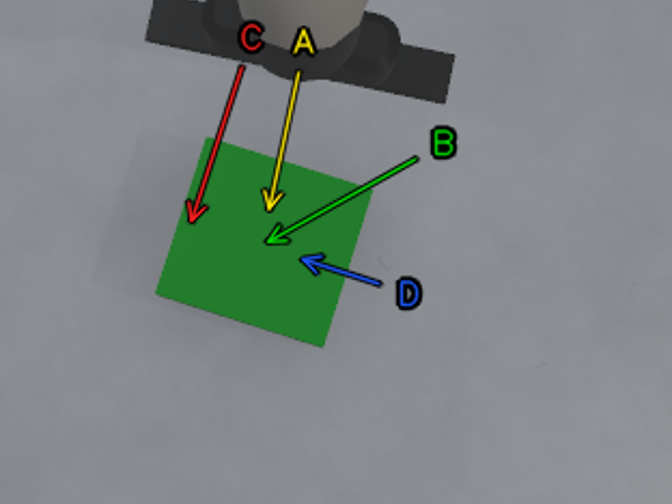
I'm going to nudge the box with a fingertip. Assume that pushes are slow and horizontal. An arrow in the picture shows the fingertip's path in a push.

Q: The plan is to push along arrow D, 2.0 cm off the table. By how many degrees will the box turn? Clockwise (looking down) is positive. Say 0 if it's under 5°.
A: 0

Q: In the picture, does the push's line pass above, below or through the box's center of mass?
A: Through it

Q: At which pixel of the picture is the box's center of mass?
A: (265, 244)

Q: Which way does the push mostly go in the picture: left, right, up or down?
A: left

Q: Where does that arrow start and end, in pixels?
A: From (379, 283) to (302, 259)
